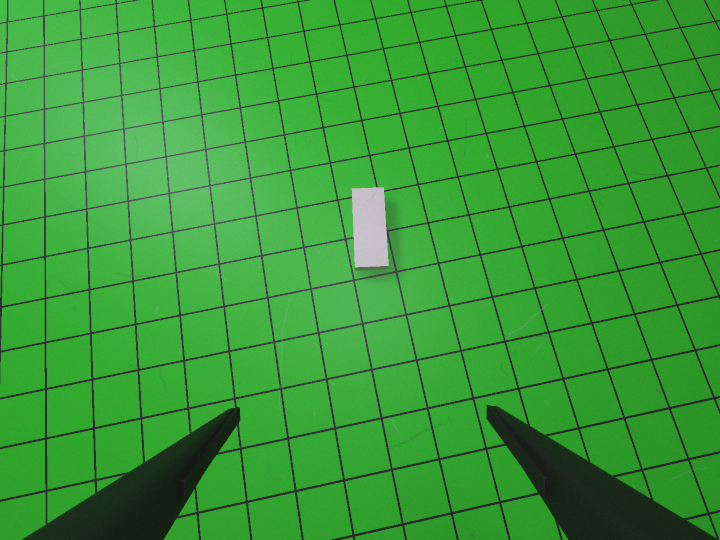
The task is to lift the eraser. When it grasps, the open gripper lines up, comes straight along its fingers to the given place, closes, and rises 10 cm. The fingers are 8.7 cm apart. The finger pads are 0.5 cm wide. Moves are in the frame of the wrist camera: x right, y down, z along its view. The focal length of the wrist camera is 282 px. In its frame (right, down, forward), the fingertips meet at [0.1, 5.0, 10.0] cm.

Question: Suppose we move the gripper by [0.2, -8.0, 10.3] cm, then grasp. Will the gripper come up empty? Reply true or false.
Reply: false

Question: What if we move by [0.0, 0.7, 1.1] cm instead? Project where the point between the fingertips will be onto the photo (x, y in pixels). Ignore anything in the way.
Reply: [362, 416]

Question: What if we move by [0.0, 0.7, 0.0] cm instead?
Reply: [363, 431]

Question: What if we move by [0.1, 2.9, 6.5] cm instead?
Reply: [362, 405]

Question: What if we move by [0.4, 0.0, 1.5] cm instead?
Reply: [373, 393]
